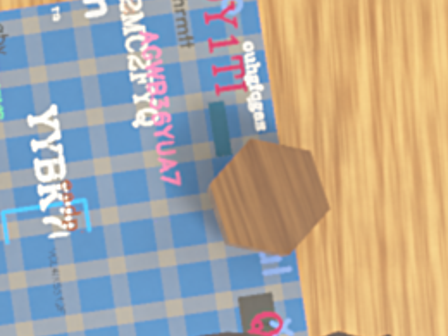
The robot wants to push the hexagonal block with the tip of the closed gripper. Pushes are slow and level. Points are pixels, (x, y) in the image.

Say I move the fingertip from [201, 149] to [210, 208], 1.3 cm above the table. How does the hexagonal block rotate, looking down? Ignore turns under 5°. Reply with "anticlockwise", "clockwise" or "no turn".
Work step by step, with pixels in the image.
In the image, it goes mostly down.
The center of mass is at [266, 199].
The push's line passes left of the center of mass.
Pushing down, left of the center of mass, turns it counterclockwise.
Answer: anticlockwise
